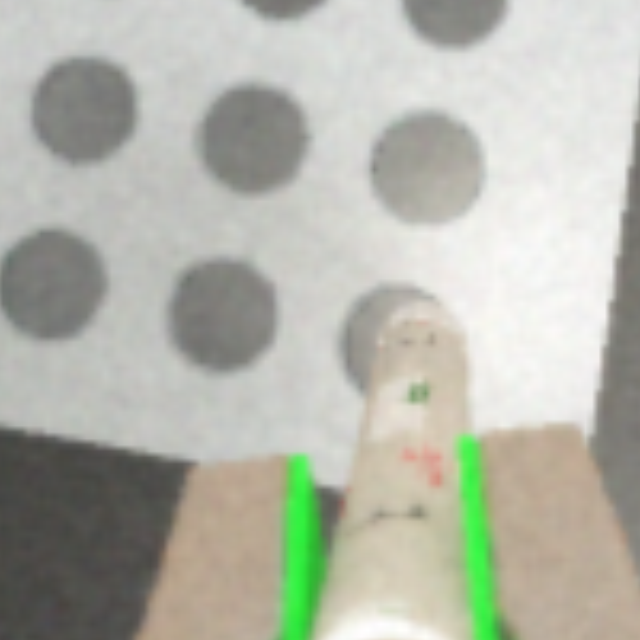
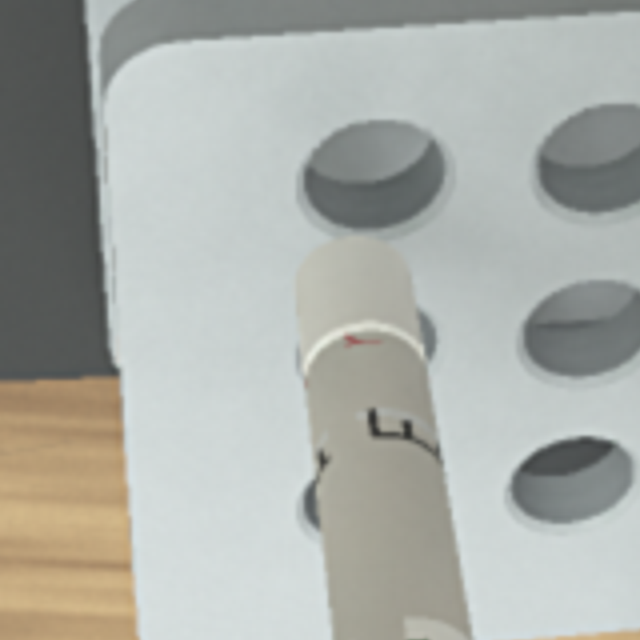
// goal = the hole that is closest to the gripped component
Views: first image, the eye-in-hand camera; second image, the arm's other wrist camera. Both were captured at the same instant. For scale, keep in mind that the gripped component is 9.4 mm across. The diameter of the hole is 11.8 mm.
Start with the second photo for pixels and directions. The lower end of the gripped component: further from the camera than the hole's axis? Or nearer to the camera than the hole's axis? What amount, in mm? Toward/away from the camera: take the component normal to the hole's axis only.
0.3 mm further

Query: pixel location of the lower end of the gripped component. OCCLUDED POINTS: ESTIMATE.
(351, 277)

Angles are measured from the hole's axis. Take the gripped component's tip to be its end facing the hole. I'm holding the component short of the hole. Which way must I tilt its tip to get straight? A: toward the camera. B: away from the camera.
A

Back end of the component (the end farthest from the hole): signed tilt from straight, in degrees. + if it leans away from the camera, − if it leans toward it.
-7.7°

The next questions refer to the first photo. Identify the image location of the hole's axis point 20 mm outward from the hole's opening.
(385, 351)

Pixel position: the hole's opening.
(397, 346)

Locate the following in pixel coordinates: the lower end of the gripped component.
(424, 346)

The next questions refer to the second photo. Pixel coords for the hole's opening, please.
(376, 182)

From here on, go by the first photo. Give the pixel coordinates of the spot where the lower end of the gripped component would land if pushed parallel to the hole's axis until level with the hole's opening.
(428, 344)

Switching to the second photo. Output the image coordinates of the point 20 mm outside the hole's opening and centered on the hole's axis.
(411, 350)

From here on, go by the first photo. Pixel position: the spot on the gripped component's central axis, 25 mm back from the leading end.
(420, 389)

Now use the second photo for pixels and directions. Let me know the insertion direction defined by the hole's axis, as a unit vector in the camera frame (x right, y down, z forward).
[-0.14, -0.71, 0.69]

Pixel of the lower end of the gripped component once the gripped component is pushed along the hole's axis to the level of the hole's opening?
(335, 192)
